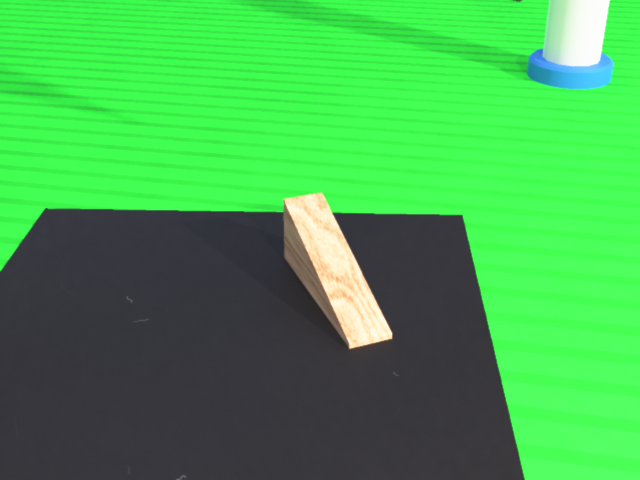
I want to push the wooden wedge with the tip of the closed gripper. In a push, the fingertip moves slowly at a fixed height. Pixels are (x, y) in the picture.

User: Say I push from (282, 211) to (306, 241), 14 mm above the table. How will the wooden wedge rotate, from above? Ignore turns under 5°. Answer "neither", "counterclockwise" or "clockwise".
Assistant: neither
